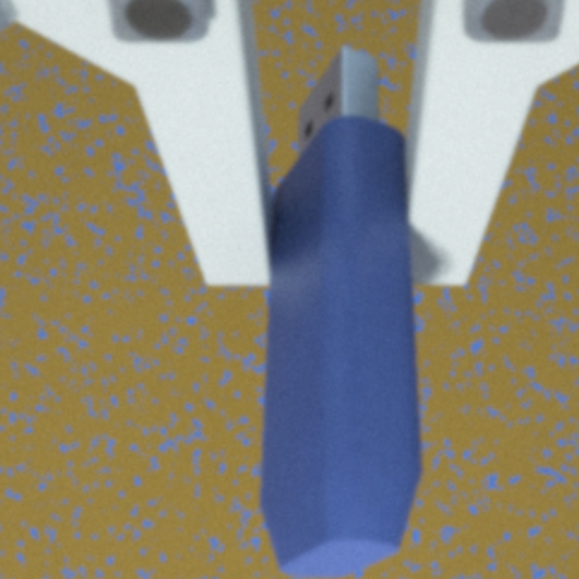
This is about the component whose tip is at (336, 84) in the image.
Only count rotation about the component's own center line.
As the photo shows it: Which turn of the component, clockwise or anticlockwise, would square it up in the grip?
anticlockwise
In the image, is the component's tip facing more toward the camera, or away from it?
away
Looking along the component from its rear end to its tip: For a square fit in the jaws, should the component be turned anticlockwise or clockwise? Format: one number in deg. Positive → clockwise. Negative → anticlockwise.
-26.1
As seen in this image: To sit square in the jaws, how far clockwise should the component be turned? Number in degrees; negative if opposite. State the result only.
-26.1
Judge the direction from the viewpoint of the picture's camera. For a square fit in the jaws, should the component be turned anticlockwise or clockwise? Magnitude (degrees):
26.1° anticlockwise
